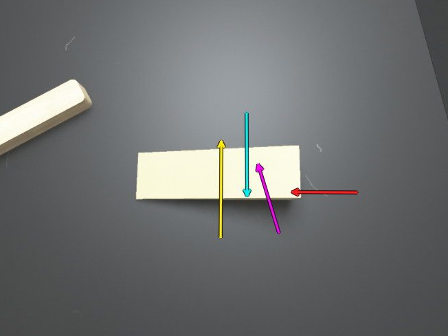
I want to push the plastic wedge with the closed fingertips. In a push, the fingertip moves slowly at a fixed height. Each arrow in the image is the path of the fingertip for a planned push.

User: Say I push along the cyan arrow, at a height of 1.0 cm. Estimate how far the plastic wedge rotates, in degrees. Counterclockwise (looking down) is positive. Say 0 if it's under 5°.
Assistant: -35
